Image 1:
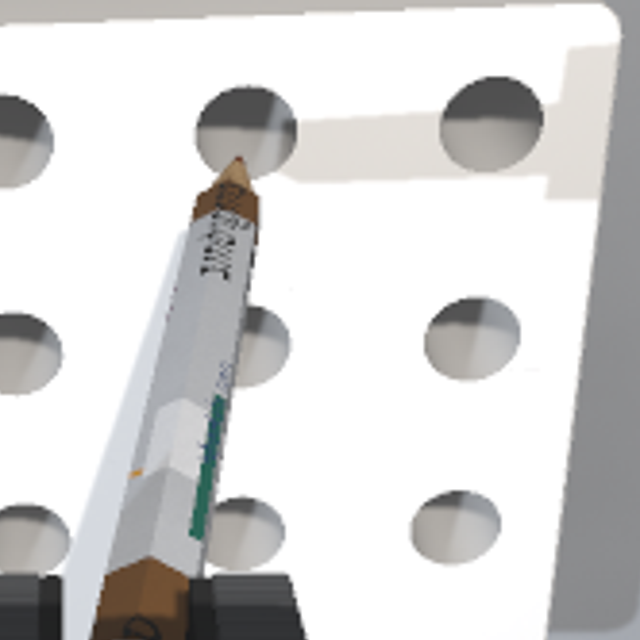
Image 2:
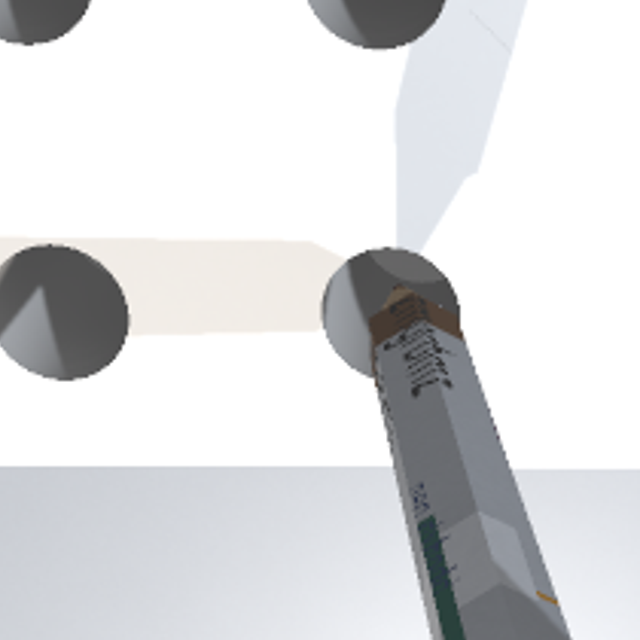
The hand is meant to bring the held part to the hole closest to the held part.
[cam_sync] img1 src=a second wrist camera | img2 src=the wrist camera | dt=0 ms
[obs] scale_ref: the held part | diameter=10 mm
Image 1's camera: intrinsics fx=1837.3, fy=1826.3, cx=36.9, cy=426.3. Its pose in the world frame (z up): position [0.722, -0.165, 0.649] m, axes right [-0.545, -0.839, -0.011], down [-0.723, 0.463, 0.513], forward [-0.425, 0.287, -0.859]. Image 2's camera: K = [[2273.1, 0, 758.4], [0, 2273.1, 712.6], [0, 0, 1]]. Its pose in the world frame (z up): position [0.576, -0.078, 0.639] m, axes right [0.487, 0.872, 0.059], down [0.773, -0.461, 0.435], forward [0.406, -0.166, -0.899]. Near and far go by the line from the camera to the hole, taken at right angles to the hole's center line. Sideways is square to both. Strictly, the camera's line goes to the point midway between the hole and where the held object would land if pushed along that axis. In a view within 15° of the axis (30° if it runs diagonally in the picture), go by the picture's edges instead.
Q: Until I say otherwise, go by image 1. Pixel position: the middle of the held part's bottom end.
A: (239, 158)

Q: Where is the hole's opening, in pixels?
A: (246, 133)

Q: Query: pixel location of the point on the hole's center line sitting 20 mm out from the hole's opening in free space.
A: (258, 188)

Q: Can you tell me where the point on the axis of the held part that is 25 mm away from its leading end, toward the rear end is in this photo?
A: (224, 229)

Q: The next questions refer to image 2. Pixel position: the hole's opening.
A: (391, 315)

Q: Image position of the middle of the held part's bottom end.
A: (399, 289)

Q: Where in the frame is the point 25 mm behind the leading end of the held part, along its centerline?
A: (418, 358)

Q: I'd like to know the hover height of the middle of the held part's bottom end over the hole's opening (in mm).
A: 1.3

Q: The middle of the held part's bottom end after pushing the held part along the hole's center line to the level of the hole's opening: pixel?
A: (400, 285)

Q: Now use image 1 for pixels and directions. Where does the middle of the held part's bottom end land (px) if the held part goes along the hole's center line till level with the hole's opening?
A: (238, 155)

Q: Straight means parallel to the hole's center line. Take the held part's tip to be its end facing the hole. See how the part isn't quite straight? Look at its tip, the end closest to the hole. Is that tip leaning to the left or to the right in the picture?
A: Right

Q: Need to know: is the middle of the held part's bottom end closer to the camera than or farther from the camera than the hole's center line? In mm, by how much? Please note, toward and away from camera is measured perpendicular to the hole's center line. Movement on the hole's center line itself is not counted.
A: 3.0 mm farther

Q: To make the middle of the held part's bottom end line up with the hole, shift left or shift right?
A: Right

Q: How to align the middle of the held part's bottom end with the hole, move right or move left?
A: Right
